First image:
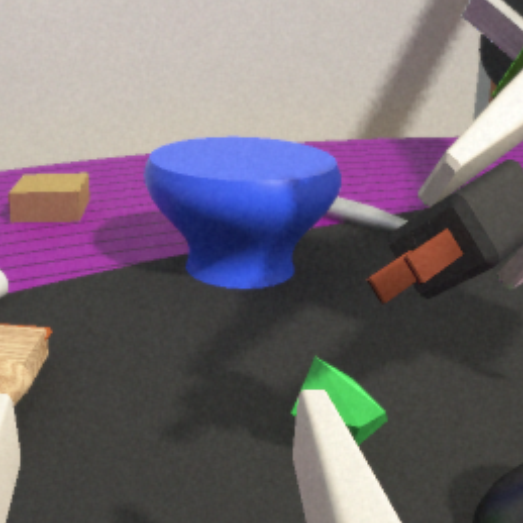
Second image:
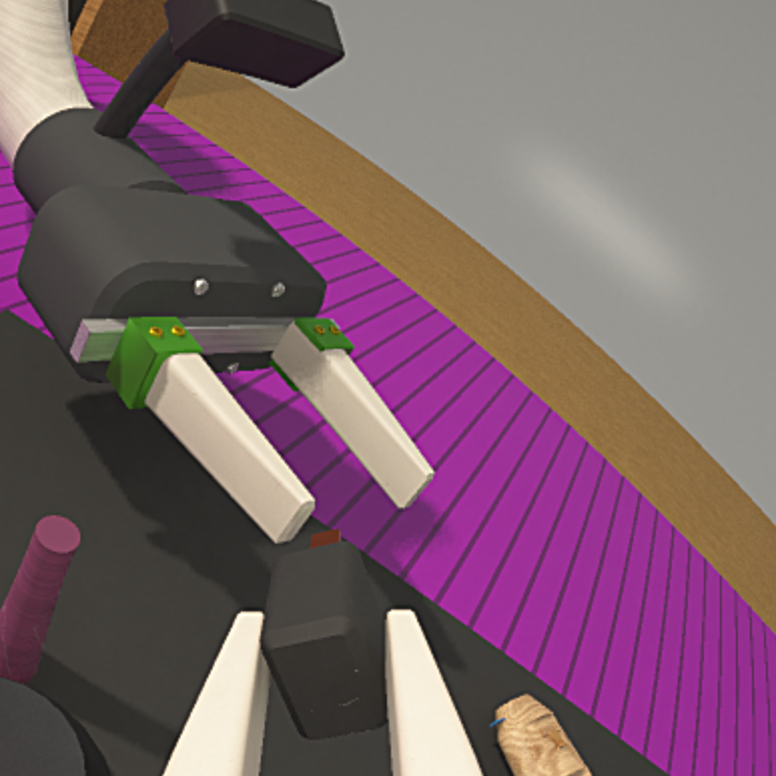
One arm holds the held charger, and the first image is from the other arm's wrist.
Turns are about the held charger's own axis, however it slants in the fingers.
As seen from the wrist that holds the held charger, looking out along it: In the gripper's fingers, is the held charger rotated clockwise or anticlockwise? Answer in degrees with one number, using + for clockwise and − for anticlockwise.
-16

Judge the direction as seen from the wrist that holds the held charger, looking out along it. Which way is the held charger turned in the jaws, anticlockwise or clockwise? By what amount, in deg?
Anticlockwise, 16°

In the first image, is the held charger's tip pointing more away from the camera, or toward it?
Toward
